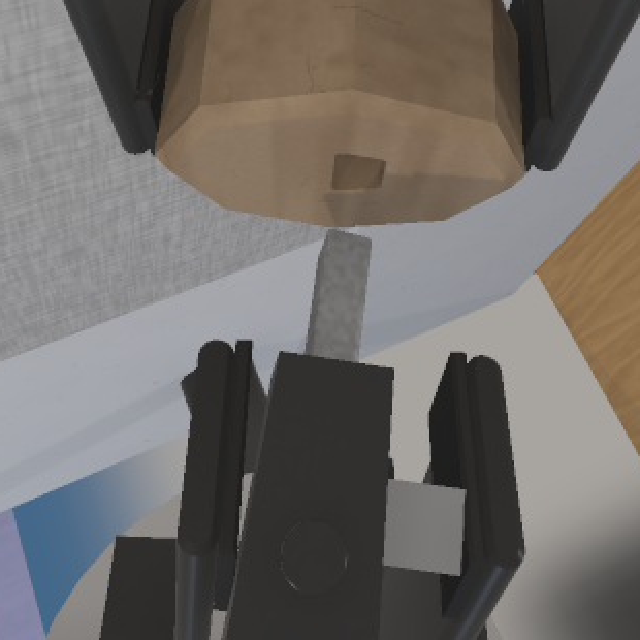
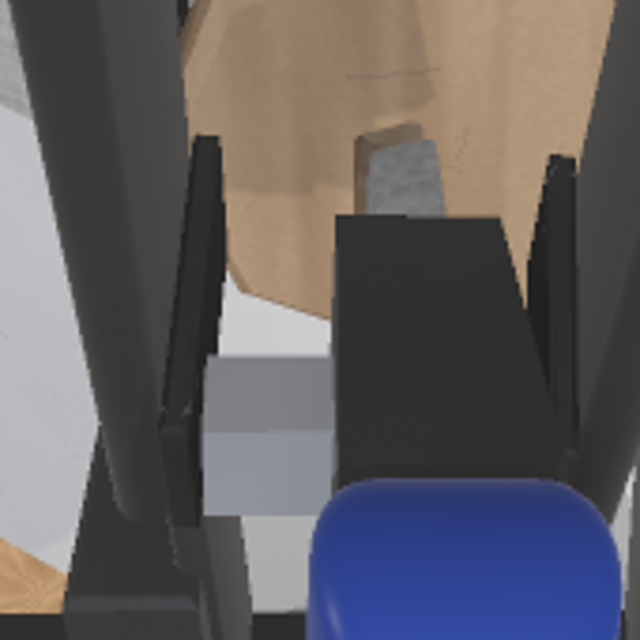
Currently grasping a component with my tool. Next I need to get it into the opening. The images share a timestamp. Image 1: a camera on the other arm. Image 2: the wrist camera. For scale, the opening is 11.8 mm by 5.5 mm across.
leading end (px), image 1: [345, 245]
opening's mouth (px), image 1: [358, 173]
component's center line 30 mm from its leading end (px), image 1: [304, 560]
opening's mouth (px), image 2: [388, 184]
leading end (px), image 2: [398, 197]
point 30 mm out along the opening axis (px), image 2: [376, 446]
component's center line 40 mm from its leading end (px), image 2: [445, 603]
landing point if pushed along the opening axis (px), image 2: [400, 146]
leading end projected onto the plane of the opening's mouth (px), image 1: [347, 184]
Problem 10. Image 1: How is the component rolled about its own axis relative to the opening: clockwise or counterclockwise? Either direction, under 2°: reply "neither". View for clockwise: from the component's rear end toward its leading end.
clockwise
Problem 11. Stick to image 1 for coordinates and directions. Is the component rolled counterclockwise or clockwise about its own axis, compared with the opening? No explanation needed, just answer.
clockwise
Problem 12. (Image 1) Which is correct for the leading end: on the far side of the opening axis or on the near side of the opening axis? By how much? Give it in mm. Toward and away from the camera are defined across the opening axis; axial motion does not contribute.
far side, 3.6 mm
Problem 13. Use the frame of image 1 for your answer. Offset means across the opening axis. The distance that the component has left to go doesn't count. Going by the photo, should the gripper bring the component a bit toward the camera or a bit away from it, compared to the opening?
A bit toward the camera, 3.6 mm.
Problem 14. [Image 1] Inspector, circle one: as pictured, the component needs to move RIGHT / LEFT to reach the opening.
Right
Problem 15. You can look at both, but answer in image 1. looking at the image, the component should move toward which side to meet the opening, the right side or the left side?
the right side
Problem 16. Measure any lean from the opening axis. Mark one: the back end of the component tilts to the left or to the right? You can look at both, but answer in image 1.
left
